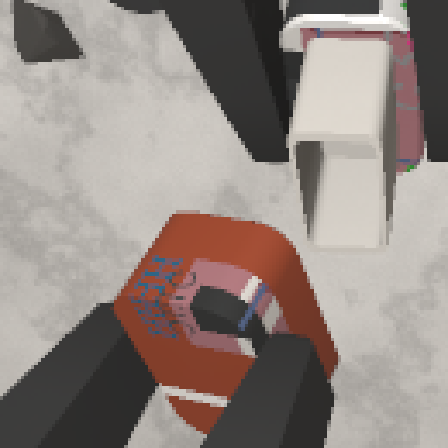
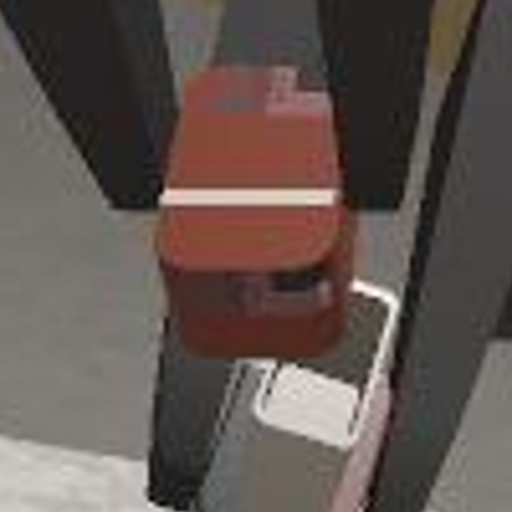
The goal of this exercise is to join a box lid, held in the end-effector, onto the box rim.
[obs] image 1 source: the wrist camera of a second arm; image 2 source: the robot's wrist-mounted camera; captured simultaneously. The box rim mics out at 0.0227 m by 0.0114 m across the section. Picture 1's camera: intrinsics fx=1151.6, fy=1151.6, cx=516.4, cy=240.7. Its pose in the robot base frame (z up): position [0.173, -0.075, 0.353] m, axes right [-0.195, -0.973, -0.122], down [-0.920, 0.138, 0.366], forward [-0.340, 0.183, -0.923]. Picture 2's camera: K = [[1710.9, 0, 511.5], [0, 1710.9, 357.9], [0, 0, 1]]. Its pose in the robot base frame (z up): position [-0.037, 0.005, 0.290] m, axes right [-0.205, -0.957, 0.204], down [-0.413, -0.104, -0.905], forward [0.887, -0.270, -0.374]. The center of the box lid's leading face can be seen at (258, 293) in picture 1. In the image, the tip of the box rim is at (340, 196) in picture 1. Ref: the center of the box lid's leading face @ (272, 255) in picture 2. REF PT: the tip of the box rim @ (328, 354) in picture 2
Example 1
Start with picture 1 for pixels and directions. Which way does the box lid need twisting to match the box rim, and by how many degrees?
Clockwise, 9°
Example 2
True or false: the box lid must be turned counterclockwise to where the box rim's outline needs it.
False
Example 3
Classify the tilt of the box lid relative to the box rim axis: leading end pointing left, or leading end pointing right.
right
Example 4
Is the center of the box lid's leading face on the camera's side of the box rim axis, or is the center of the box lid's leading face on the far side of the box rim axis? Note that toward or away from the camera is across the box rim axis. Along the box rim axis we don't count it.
far side
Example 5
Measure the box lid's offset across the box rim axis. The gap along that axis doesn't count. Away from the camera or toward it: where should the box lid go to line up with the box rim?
Toward it
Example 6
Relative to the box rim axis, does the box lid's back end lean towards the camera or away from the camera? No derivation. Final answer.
away
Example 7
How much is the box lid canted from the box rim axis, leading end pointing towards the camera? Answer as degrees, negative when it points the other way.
+5
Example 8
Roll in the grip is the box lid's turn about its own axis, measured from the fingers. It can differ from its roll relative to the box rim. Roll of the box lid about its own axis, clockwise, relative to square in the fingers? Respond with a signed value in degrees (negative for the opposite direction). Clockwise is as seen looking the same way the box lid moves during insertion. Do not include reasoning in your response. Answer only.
0
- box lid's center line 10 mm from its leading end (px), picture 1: (221, 358)
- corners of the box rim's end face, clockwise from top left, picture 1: (285, 131), (380, 135), (389, 254), (305, 251)
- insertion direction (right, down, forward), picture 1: [0.01, -0.76, 0.65]
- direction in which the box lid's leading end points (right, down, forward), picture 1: [0.30, -0.73, 0.61]
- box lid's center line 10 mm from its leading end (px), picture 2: (260, 183)
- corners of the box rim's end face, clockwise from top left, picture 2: (304, 263), (401, 295), (354, 451), (249, 418)
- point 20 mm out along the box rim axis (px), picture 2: (368, 234)
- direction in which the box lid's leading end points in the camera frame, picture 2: [0.01, 0.65, 0.76]
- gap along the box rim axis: 0.0146 m
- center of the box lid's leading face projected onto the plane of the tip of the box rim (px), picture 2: (249, 342)
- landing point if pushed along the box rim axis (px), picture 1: (276, 204)
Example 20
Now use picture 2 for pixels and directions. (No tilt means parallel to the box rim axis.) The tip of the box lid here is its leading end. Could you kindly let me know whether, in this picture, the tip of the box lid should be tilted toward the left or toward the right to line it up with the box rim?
The tip should be tilted toward the left.
